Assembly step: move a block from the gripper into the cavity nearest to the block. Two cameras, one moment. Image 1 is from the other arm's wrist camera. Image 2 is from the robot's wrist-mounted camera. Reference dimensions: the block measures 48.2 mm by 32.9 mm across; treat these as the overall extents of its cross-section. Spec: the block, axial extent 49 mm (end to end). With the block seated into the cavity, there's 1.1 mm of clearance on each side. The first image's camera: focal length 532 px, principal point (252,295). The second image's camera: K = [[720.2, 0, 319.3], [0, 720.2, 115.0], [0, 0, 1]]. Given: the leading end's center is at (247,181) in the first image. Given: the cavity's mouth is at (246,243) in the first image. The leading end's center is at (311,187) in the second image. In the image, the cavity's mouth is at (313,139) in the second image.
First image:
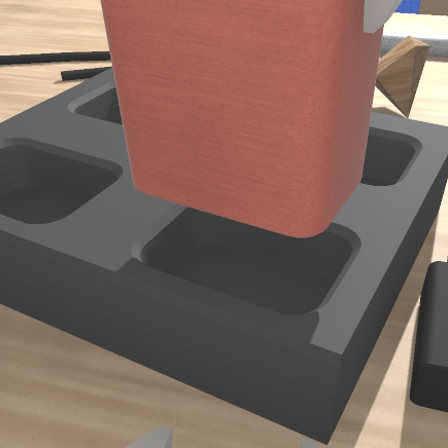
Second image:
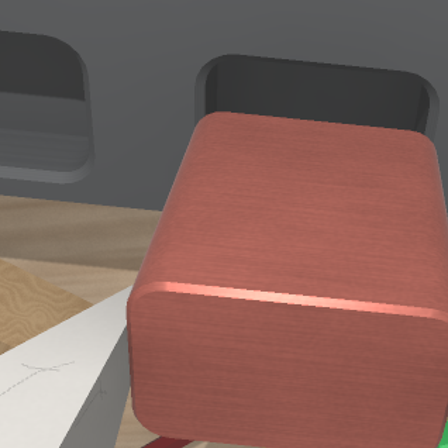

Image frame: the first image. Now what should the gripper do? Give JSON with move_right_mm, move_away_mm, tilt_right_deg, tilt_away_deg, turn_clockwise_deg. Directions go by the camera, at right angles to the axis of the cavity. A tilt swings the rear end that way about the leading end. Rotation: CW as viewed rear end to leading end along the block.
{"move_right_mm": -0.5, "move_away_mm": 0.4, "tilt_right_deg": 0, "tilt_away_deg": 0, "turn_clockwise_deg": 0}
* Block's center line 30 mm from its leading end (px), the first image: (245,48)
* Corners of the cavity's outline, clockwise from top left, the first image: (127,253), (199,189), (361,234), (309,316)
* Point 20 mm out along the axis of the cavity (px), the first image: (245,175)
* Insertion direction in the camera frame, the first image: [0.01, 0.74, 0.67]
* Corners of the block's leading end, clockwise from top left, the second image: (199,110), (436,134), (412,257), (198,235)
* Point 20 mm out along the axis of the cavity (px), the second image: (307,190)
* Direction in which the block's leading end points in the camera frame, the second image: [0.05, -0.49, 0.87]
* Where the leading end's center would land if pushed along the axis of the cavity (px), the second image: (315,140)
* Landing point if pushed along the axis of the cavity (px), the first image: (248,244)
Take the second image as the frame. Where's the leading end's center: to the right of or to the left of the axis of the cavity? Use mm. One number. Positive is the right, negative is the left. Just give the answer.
0.6
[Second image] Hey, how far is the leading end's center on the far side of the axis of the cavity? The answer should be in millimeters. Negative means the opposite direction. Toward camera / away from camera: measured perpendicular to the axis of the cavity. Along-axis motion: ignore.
0.1
